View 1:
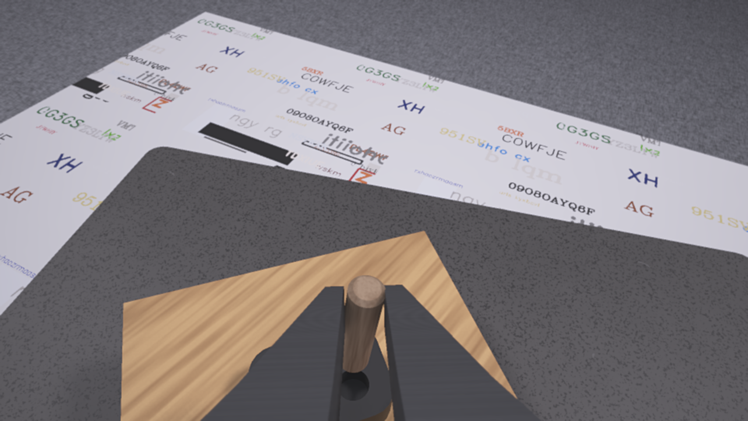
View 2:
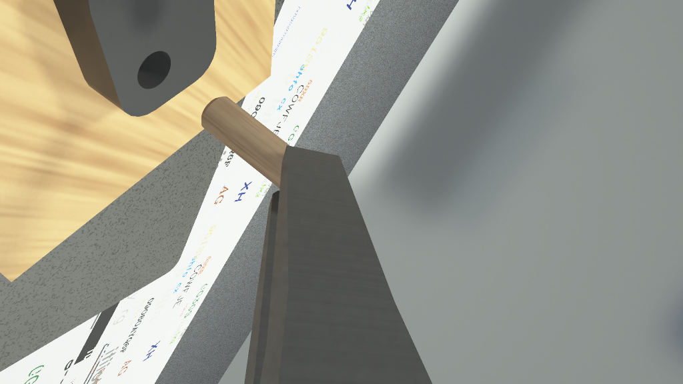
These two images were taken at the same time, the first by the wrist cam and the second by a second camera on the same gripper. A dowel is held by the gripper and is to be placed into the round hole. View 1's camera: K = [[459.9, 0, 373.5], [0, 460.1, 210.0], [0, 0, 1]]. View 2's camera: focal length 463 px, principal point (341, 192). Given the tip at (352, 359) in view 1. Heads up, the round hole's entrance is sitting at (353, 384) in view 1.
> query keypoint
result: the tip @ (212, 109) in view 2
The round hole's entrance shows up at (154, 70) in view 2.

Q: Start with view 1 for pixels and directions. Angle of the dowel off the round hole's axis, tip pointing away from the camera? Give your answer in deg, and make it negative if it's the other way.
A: 0

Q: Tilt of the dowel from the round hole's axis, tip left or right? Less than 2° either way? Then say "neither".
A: left

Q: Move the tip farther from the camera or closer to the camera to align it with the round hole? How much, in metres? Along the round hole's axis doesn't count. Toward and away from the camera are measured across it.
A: 0.0004 m farther
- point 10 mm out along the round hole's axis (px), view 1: (353, 373)
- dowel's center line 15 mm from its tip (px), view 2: (252, 141)
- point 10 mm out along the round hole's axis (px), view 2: (180, 88)
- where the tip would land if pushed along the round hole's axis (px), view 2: (153, 69)
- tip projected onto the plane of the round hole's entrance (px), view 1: (351, 385)

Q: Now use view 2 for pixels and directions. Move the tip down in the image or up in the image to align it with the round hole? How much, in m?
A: 0.0001 m down
